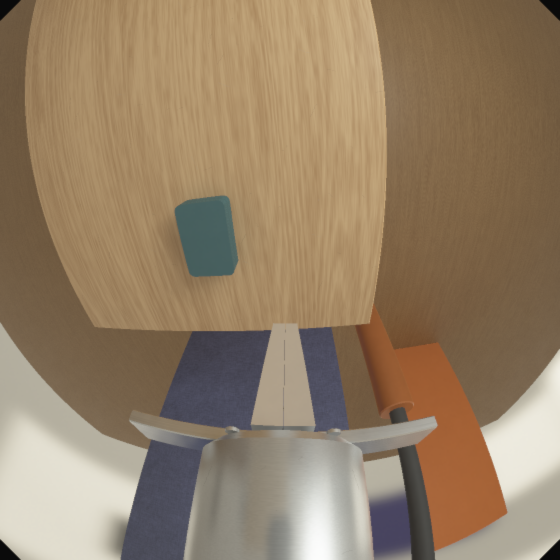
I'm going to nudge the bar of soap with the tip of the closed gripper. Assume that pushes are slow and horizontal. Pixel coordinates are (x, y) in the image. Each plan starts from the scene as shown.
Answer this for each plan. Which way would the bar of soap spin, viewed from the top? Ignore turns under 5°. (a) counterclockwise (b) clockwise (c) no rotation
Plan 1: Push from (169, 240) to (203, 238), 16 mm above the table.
c
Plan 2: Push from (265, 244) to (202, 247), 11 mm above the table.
b
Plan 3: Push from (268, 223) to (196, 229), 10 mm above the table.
a
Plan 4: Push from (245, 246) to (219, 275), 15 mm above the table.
b
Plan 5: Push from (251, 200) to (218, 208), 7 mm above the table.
a
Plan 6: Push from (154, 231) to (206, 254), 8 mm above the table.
a
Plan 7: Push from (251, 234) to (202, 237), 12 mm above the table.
c
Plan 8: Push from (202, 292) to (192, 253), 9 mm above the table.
b
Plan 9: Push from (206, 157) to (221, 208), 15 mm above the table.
b
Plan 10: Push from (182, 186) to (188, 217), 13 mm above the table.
a
